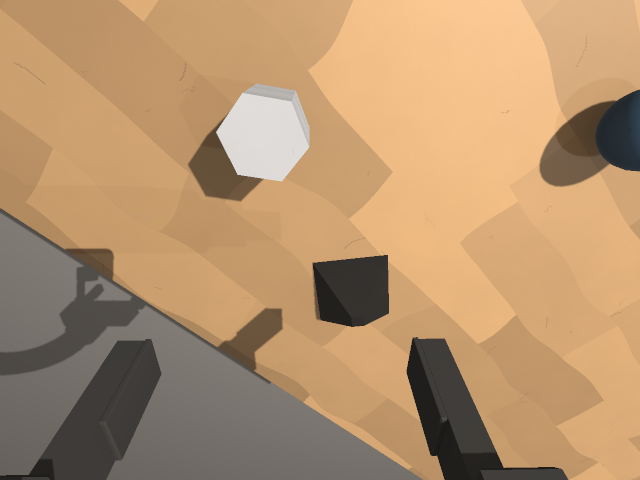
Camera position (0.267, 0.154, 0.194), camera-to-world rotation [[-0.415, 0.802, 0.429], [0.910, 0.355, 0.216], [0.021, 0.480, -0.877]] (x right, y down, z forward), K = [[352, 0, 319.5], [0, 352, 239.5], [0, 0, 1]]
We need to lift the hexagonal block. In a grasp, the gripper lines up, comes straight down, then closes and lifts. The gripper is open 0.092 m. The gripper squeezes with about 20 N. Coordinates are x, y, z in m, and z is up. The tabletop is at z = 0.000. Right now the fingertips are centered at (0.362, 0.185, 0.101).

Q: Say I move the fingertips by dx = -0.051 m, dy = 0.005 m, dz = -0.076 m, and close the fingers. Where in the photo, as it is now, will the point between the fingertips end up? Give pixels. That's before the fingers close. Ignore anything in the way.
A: (341, 171)

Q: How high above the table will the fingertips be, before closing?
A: 0.025 m

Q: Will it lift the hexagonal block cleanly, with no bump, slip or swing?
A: No.

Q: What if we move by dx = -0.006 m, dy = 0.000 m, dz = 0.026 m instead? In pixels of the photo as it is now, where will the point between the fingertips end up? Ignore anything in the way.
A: (285, 408)

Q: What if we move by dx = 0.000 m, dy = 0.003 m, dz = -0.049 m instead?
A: (297, 280)

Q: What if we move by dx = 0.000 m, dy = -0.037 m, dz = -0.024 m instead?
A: (203, 284)
